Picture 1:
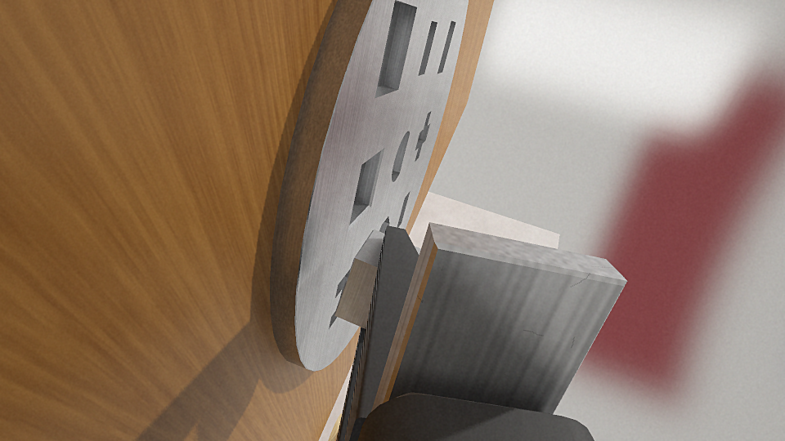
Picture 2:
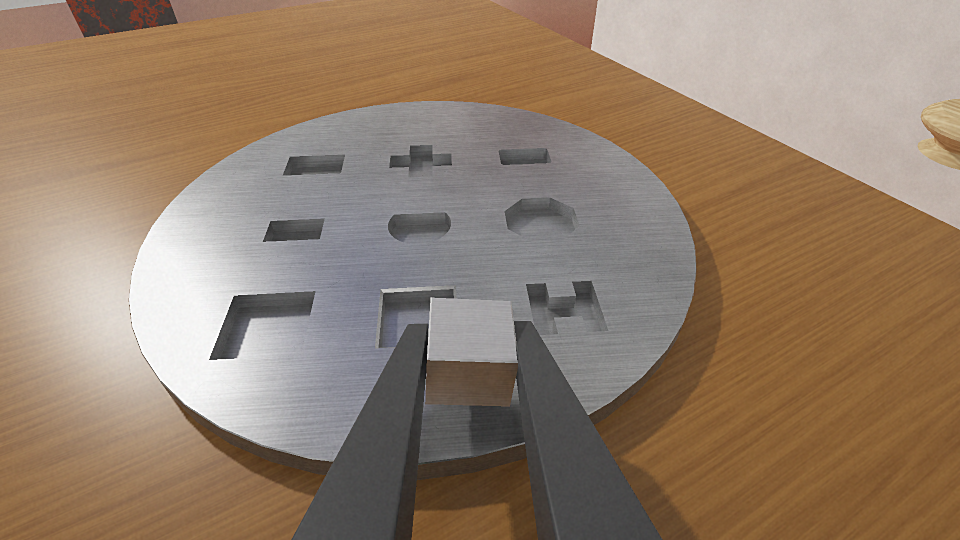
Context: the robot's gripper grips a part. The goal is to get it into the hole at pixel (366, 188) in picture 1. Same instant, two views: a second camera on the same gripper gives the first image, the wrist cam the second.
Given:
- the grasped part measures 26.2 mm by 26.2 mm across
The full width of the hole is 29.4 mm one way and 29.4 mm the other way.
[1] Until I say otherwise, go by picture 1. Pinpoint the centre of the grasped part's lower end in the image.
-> (354,270)
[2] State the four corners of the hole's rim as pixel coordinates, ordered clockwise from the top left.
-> (362,166), (383,150), (370,205), (349,228)
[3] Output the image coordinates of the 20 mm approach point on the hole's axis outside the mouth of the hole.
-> (408,202)
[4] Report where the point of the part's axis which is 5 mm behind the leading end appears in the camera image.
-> (366,275)
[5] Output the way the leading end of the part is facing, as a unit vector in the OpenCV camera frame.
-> [-0.92, -0.38, 0.06]
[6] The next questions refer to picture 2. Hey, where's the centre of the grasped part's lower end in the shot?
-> (467,373)
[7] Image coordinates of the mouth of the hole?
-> (417,314)
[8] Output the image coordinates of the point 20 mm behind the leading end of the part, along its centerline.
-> (471,330)
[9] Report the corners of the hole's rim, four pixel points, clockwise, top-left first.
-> (383,290), (453,287), (456,341), (378,345)
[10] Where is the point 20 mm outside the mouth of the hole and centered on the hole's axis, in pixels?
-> (413,278)
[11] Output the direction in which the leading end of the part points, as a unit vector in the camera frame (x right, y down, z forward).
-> [-0.09, 0.78, 0.62]
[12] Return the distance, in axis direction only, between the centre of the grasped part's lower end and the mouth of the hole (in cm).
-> 1.24 cm
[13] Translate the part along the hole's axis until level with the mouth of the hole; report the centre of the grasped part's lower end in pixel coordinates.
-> (467,394)
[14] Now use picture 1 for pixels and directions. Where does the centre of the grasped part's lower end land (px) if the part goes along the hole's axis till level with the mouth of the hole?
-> (325,259)
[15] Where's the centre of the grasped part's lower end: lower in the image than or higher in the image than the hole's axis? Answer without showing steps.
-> Lower
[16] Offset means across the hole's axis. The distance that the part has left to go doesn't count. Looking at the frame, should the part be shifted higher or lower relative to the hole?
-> Higher
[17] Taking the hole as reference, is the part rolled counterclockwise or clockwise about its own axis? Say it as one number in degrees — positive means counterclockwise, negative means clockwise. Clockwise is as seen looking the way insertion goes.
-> -2
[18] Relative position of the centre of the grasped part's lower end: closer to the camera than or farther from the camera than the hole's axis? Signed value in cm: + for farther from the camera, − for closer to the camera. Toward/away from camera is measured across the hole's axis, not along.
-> -2.55
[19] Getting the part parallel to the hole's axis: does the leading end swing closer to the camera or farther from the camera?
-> Farther
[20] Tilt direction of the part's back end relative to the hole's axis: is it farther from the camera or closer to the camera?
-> Farther
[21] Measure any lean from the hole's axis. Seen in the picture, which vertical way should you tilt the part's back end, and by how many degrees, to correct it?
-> Up, 3°
